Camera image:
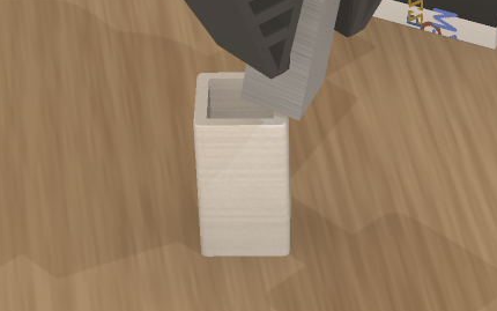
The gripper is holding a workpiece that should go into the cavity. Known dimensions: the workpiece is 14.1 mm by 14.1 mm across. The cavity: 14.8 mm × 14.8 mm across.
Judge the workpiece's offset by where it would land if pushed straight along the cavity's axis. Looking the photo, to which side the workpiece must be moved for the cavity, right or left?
Left
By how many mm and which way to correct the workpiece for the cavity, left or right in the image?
9.1 mm left
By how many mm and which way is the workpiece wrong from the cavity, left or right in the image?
9.1 mm right
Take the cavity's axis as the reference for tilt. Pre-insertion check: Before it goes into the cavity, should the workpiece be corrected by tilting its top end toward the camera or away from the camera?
Its top end should be tilted 7° away from the camera.
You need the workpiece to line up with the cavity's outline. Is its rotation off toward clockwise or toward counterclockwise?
It's off toward clockwise.
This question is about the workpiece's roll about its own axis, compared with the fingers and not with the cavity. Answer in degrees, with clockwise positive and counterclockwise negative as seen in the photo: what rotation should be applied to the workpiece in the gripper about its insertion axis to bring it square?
+23°
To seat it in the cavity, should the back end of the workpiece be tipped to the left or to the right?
left
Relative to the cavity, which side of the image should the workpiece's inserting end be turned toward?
Right
